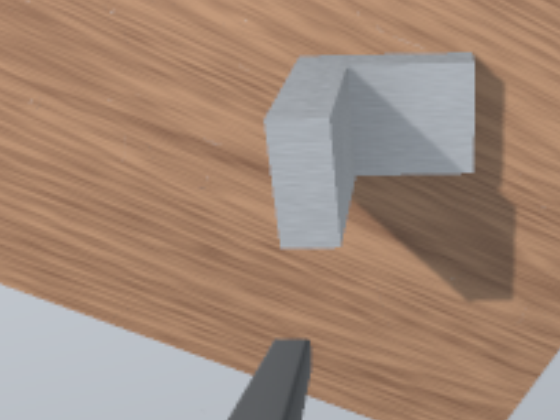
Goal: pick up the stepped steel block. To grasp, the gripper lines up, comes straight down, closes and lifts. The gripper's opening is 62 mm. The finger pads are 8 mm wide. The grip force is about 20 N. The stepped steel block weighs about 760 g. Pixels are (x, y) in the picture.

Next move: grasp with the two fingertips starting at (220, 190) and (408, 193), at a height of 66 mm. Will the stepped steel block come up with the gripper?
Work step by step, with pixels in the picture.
Way in: clear.
Between the pads: nothing. They close 2 mm short of it.
Answer: No.
